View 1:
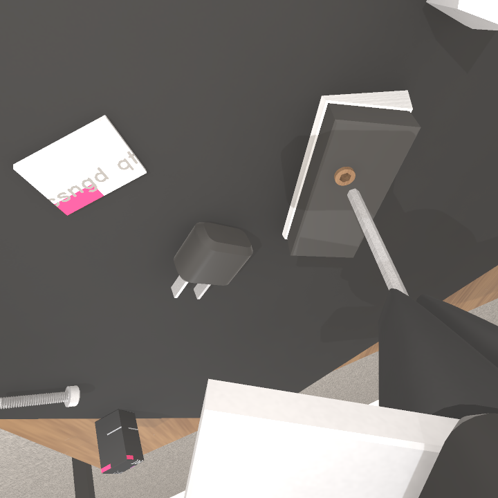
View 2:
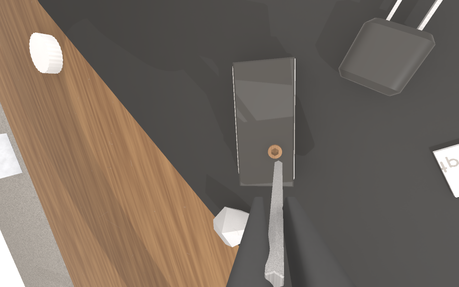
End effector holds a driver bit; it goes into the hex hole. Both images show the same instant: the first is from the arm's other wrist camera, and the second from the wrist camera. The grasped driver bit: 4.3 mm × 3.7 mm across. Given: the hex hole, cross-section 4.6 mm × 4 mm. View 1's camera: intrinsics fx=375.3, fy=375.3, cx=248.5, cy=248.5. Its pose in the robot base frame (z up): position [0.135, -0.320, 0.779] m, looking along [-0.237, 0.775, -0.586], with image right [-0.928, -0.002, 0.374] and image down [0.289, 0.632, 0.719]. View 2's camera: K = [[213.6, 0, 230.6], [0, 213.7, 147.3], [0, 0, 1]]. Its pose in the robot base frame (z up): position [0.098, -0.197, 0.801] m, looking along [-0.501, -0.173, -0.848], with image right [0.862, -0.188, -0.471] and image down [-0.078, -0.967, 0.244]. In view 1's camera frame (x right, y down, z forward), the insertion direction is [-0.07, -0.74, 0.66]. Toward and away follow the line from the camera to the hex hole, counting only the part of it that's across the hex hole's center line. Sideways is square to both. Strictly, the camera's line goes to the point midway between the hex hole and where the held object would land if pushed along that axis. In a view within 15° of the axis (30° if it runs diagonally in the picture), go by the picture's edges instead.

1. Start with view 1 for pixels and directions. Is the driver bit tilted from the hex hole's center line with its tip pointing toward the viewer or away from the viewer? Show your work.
If it were straight, the driver bit would be seen about 44° from end-on
It's seen about 46° from end-on
Its tail end leans 46 - 44 = 2° away from the viewer, so its tip points toward the viewer
=> toward

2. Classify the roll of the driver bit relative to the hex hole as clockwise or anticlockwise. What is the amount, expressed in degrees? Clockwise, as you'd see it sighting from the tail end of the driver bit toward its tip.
Hard to tell from this view: somewhere between 22 deg clockwise and 7 deg anticlockwise. I'd look again from closer, or from another side.

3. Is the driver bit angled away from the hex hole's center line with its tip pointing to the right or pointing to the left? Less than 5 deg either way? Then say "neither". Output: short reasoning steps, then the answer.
Tip at (352, 192)
30 mm back along its center line: (381, 256)
If it were straight, that would be at (377, 255)
The difference has a component of 3.7 px to the right
At about 3.43 px/mm, that's 3.7 / 3.43 = 1.1 mm
Its tail end leans asin(1.1 / 30) = 2° that way, so its tip points to the left
=> neither

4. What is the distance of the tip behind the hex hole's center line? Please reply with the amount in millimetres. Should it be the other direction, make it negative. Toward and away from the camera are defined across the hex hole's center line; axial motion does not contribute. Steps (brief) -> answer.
View 1: tip at (352, 192), hex hole at (345, 177)
View 2: tip at (278, 164), hex hole at (274, 152)
Let g be the gap along the axis, d the offset away from view 1's camera, and s the offset to the right in view 1
s ≈ 0.5 mm
In view 1 it looks 6.0 mm out along the axis: 0.66 g + 0.75 d = 6.0
In view 2 it looks 6.4 mm out along the axis: 0.27 g - 0.82 d + 0.5 s = 6.4
Solving: g = 12.8 mm, d = -3.3 mm
=> -3.3

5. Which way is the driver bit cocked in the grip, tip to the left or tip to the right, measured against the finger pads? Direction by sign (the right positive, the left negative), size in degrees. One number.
-12
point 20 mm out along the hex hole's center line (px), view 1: (358, 212)
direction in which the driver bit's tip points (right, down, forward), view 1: [-0.12, -0.75, 0.65]
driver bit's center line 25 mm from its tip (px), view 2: (277, 184)
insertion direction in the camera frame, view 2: [0.18, -0.25, 0.95]
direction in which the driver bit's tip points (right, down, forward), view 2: [0.22, -0.25, 0.94]
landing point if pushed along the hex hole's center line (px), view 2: (277, 157)
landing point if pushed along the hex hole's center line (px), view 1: (344, 171)
